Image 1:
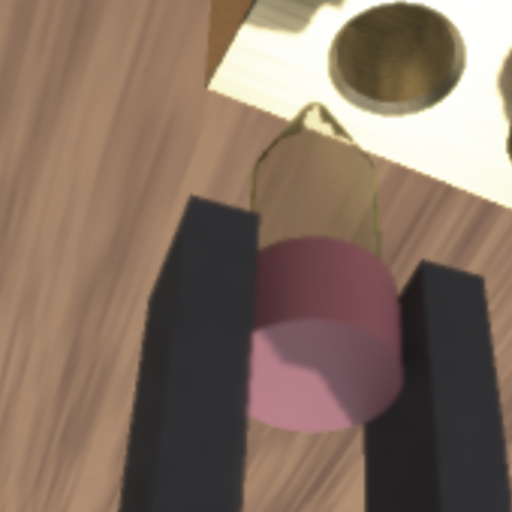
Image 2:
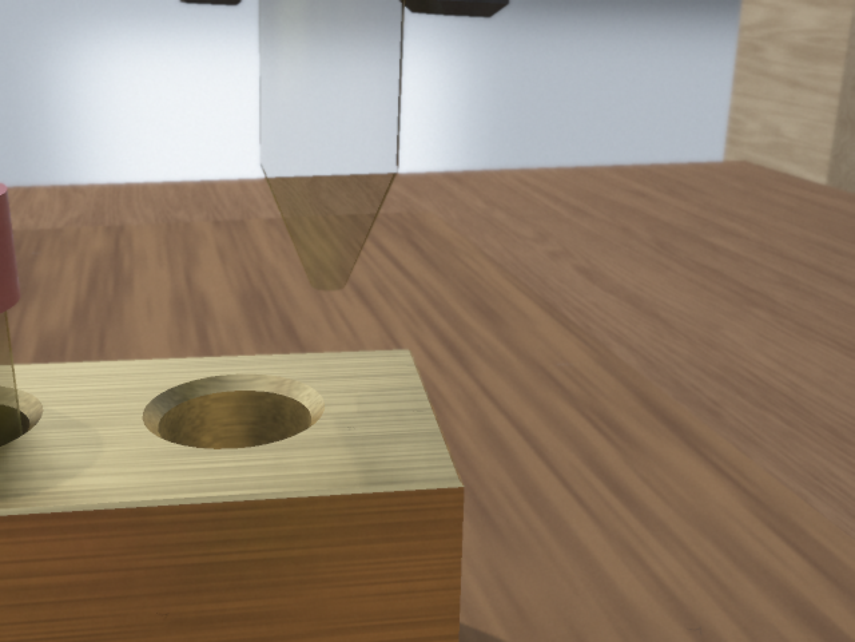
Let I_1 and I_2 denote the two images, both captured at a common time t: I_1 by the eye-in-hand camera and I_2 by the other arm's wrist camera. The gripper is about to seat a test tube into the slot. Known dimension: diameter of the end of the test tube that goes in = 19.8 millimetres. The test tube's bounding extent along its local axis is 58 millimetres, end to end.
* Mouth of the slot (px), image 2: [235, 408]
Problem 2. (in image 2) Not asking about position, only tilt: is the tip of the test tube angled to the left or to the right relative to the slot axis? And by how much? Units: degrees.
Left, 2°
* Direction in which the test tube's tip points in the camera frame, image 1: [0.04, -0.70, 0.72]
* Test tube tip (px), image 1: [314, 112]
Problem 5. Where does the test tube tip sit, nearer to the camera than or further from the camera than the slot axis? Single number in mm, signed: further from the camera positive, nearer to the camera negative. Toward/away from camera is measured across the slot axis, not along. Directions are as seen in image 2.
6.8
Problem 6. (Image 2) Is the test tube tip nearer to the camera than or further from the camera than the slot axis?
Further
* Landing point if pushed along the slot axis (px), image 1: [311, 59]
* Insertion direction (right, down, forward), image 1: [0.01, -0.69, 0.72]
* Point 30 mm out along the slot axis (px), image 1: [414, 166]
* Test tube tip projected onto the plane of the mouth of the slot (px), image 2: [329, 385]
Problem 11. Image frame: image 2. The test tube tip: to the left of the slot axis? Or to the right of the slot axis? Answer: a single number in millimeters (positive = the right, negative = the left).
14.1
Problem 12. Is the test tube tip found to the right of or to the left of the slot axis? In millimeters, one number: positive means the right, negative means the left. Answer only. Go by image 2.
14.1
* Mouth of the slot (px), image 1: [397, 61]
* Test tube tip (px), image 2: [328, 286]
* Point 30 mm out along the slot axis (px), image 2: [225, 205]
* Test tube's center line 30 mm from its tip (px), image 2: [331, 79]
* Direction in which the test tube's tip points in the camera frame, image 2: [-0.05, 0.95, 0.30]
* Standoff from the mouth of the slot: 16.1 mm
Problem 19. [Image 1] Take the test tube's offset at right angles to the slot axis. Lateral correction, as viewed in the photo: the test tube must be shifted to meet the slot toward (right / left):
Right
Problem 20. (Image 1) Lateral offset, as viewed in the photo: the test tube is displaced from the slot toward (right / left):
Left
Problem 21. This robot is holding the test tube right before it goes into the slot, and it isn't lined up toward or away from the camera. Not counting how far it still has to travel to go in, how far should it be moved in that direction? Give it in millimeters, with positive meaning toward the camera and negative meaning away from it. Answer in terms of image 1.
-2.4 mm
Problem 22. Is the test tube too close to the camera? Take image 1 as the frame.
Yes.
